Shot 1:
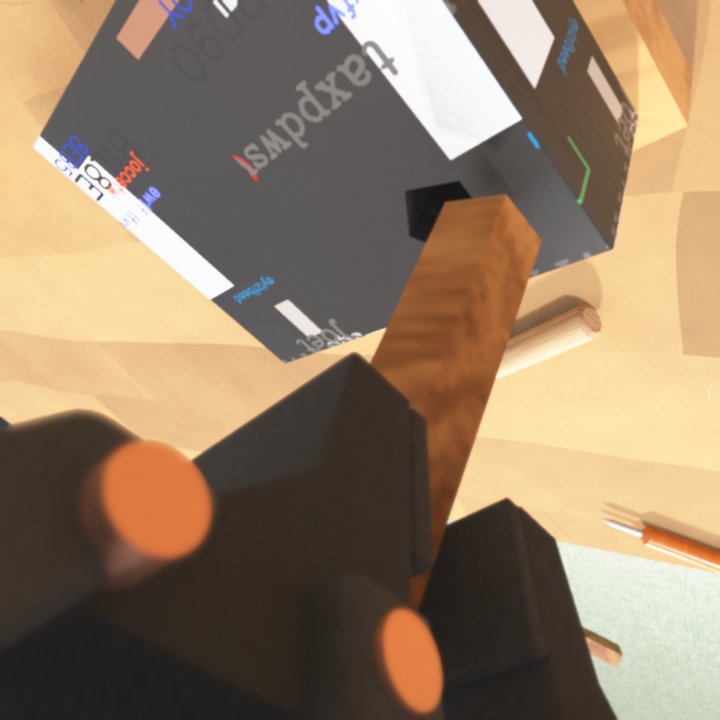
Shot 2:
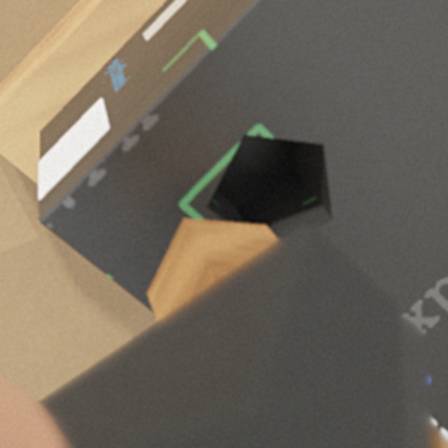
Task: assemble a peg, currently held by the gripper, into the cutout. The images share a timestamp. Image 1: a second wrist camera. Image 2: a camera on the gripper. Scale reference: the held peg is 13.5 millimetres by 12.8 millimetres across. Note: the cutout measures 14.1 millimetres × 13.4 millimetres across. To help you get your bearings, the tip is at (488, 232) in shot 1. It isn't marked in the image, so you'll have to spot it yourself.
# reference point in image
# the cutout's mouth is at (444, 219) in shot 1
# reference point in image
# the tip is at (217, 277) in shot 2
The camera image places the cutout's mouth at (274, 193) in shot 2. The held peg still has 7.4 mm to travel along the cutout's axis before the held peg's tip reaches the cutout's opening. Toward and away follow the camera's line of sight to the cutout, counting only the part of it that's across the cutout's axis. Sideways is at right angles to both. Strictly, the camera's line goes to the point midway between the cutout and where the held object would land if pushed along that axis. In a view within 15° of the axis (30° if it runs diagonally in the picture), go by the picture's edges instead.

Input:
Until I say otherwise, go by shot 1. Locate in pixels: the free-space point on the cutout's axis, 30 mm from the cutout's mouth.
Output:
(377, 372)
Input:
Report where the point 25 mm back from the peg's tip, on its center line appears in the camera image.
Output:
(426, 384)
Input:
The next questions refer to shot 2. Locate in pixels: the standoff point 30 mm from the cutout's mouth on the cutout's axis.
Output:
(356, 314)
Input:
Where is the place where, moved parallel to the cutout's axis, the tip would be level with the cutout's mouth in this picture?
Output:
(206, 249)
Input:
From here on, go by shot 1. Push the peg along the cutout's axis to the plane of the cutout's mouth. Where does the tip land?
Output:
(500, 198)
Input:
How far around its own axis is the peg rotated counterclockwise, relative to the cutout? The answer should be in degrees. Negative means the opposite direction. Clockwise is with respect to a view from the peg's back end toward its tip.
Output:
0
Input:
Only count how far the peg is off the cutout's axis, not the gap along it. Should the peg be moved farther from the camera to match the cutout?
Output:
Yes
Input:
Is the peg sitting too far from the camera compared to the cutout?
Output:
No
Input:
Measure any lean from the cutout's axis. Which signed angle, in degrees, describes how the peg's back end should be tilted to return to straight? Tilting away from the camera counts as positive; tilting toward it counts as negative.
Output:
-4°
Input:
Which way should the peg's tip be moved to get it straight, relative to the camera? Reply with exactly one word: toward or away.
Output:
away
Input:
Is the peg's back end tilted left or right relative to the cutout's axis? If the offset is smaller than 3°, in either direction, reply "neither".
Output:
neither
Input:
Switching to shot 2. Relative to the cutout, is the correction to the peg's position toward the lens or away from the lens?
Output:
Toward the lens
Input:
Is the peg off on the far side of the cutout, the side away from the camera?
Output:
Yes
